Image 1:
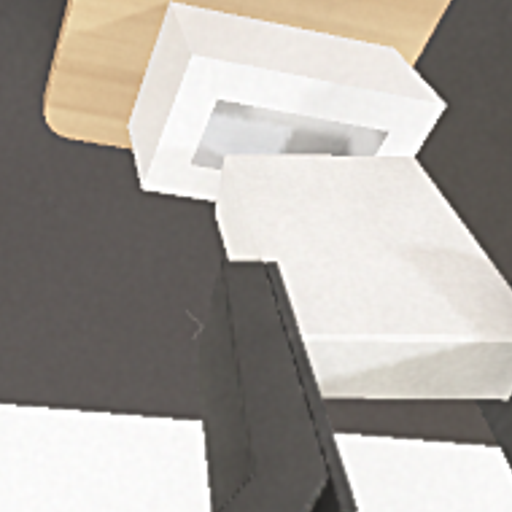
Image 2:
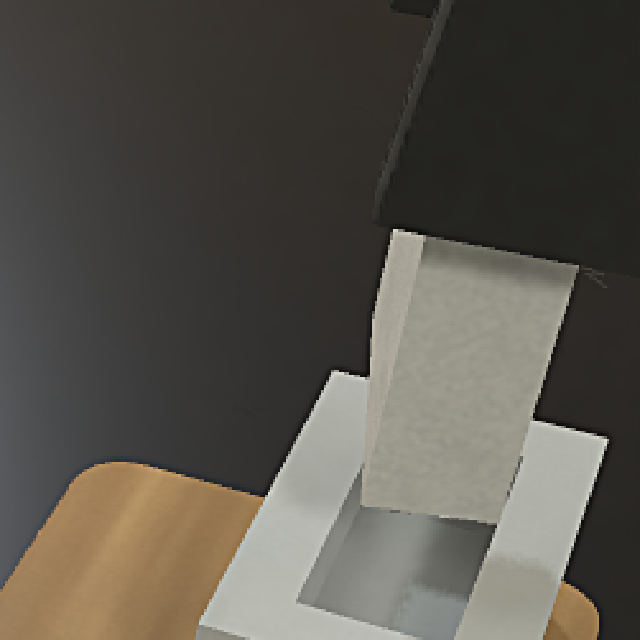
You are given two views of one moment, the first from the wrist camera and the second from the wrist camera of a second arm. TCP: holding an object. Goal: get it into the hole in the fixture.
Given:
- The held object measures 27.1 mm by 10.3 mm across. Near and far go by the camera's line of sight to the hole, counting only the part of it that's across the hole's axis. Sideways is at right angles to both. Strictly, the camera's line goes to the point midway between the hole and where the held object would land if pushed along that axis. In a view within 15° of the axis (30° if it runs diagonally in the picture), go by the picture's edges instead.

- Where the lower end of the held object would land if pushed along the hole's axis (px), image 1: [288, 142]
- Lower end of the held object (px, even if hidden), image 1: [310, 182]

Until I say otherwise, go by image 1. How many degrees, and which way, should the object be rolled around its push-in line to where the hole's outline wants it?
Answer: 12° clockwise.

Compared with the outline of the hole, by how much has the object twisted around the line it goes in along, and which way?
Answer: Anticlockwise, 12°.
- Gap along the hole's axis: 0.0112 m

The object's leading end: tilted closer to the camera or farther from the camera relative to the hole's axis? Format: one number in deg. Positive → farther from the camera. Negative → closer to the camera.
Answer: 2

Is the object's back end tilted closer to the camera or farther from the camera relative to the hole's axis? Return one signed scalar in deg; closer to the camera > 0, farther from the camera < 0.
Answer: 2
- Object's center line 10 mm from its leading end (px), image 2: [457, 315]
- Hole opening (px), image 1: [288, 148]
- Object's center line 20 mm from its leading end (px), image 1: [354, 272]
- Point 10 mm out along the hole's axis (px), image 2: [442, 430]
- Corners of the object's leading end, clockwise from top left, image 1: [227, 156], [406, 157], [388, 208], [218, 206]
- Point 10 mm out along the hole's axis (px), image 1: [307, 184]
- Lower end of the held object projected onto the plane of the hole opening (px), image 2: [400, 525]
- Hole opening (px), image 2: [414, 526]

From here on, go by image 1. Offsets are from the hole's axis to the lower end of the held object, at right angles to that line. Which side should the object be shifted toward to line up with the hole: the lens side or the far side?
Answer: the far side
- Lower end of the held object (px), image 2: [430, 418]

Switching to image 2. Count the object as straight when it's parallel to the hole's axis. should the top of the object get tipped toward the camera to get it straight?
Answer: no
